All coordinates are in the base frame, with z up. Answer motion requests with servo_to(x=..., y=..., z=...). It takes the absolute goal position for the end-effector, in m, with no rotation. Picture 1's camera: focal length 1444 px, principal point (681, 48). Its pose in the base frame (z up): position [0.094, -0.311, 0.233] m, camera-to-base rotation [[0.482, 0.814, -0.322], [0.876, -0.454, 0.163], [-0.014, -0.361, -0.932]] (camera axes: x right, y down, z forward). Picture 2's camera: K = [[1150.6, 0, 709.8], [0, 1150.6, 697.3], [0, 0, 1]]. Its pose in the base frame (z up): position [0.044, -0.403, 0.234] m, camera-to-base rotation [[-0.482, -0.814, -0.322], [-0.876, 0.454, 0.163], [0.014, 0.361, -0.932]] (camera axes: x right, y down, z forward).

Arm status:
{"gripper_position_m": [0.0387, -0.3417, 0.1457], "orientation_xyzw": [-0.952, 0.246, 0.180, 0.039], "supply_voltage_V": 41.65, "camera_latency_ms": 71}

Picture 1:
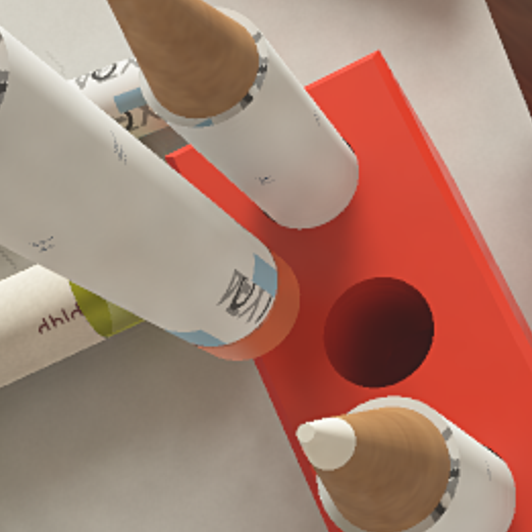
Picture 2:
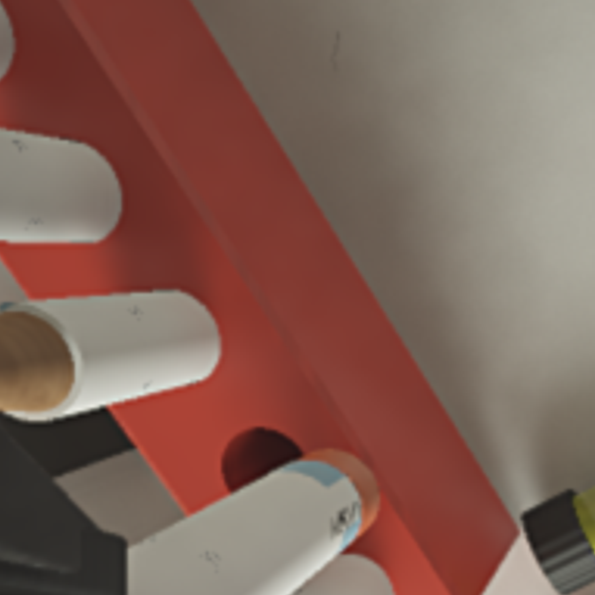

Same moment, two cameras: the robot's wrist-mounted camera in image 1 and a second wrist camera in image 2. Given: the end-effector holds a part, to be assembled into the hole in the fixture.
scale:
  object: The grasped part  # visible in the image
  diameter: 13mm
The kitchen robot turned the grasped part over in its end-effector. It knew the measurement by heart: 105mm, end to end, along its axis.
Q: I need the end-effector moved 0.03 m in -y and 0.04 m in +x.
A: servo_to(x=0.0787, y=-0.3717, z=0.1457)
